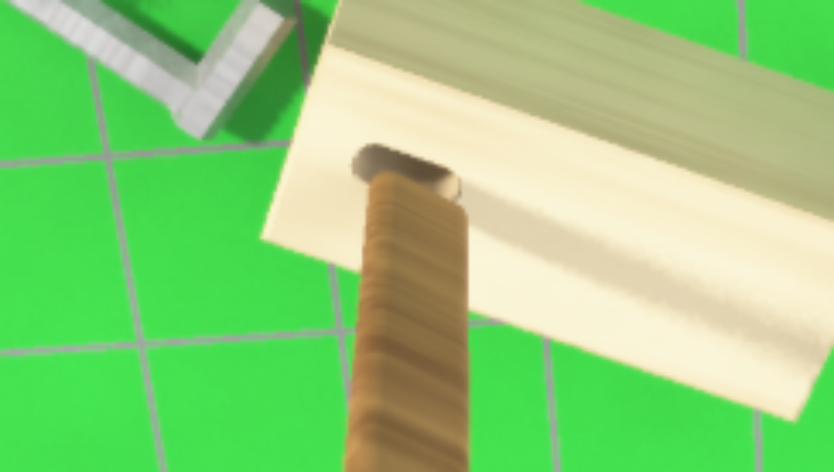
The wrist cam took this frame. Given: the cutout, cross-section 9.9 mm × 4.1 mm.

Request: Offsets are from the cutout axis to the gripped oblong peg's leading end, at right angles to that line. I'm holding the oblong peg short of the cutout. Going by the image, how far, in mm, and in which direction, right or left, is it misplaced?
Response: 1.5 mm, right
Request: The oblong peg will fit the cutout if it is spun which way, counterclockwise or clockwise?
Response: counterclockwise
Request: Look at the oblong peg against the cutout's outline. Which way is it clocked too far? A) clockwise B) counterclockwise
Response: A
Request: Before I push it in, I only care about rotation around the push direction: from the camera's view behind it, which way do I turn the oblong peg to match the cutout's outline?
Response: Counterclockwise
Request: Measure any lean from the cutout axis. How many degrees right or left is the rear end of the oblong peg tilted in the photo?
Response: 3.0° right.
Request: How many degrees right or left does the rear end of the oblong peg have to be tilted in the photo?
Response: 3.0° left.
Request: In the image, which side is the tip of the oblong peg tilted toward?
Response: Left
